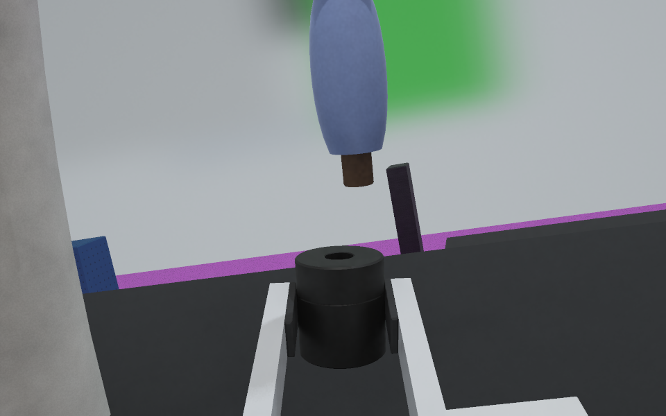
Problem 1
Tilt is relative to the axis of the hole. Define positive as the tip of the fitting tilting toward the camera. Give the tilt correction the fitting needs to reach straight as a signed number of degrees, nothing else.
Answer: 3

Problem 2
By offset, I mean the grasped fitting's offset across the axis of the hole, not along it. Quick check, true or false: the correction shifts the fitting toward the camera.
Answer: False

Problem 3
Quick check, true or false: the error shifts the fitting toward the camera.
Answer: True

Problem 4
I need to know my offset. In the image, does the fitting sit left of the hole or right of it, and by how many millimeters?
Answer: Right of it, 5.1 mm

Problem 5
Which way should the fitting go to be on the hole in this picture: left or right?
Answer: left

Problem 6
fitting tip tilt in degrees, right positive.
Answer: 3

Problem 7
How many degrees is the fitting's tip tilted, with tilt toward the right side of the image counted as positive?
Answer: 3°

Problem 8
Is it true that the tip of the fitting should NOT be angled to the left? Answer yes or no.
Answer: no
